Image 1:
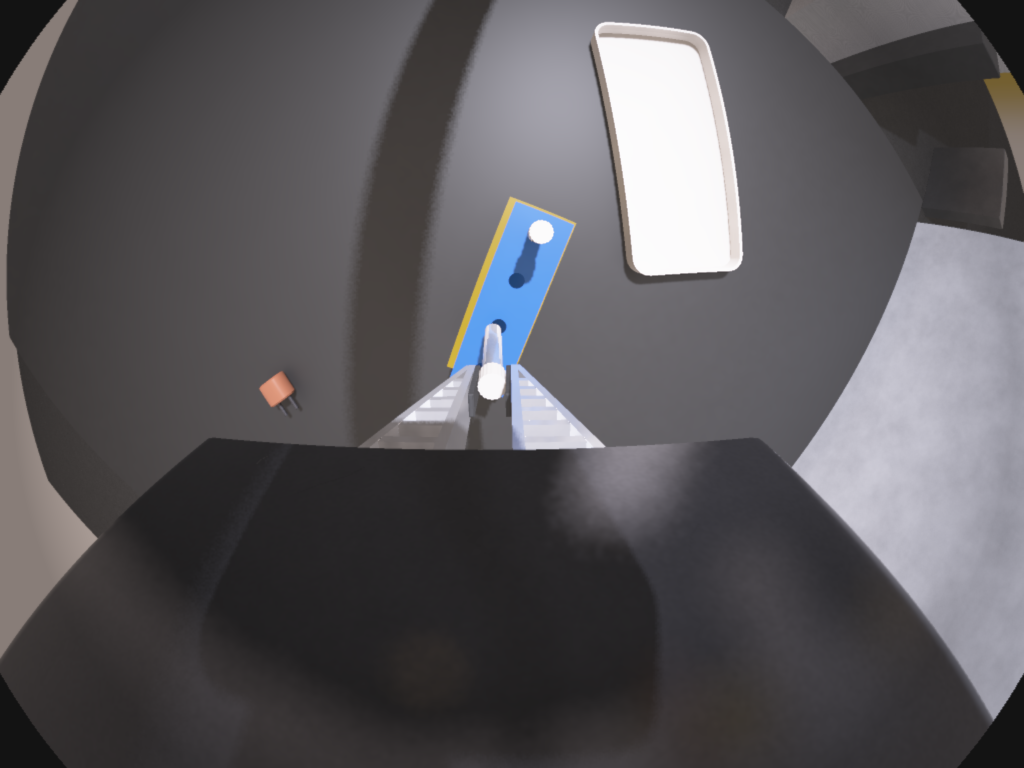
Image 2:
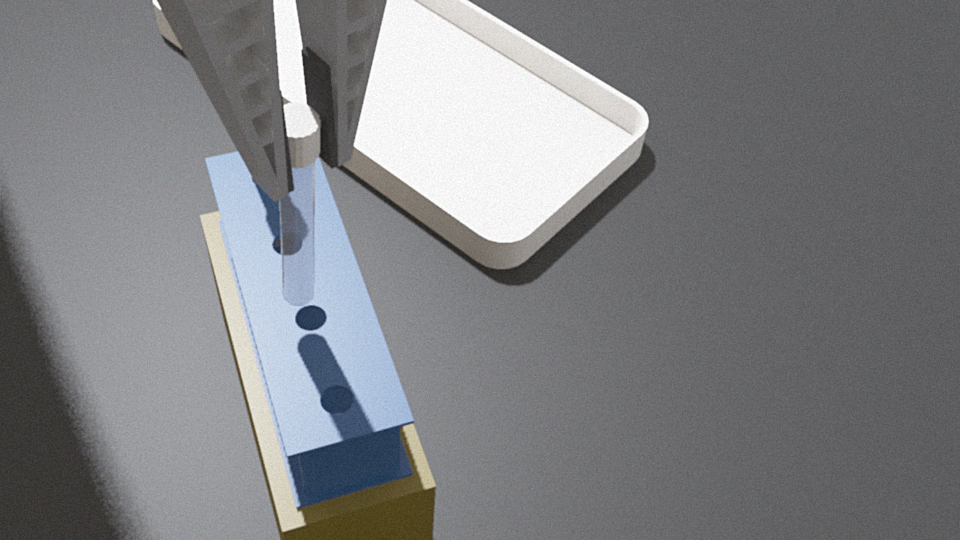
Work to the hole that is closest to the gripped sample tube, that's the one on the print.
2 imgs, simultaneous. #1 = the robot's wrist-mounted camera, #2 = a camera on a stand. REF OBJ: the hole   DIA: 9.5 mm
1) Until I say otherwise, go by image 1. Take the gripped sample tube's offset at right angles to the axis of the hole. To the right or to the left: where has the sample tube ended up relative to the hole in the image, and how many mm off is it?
To the left, 2.8 mm
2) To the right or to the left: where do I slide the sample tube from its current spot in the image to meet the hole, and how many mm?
To the right, 2.8 mm
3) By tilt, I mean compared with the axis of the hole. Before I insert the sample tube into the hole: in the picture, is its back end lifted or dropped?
Dropped
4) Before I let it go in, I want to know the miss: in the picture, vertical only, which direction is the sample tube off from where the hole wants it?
Up
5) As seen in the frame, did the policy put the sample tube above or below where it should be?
Above
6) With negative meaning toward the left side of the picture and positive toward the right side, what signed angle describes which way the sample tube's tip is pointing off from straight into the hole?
-2°
